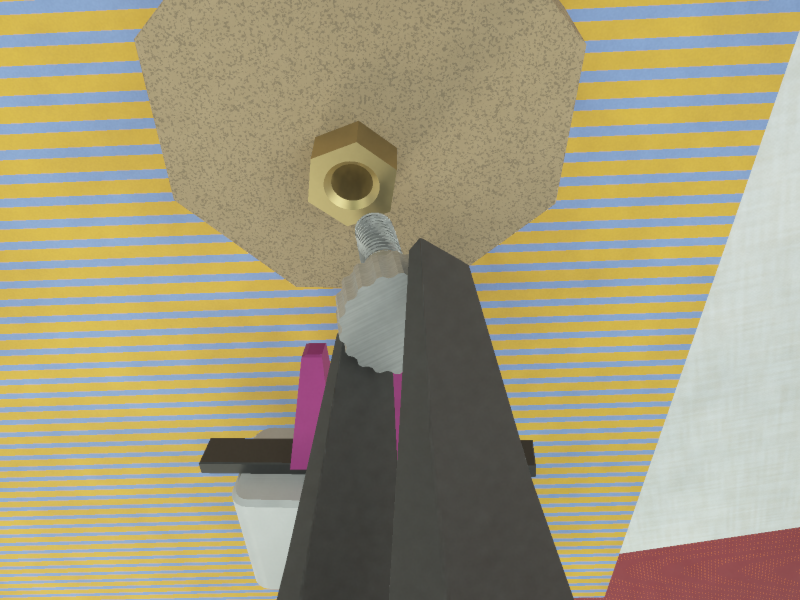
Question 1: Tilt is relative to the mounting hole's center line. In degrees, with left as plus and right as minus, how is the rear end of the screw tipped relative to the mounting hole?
-8°
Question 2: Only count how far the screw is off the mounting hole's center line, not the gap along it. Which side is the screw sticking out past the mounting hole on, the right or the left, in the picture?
right
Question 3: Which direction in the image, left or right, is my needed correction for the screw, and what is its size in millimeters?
Left, 7.6 mm
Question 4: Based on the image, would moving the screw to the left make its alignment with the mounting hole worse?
No
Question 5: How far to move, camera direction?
11.4 mm toward the camera.
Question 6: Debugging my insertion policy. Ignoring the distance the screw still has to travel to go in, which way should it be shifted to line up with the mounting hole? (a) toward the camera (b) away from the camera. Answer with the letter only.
a
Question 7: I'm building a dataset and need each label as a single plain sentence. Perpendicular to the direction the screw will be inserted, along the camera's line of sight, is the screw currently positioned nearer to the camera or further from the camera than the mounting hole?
It is positioned further from the camera.
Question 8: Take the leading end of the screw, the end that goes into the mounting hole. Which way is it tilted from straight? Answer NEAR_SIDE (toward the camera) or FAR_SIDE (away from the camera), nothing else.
FAR_SIDE
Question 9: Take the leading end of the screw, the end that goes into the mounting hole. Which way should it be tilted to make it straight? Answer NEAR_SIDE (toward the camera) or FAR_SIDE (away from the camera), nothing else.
NEAR_SIDE
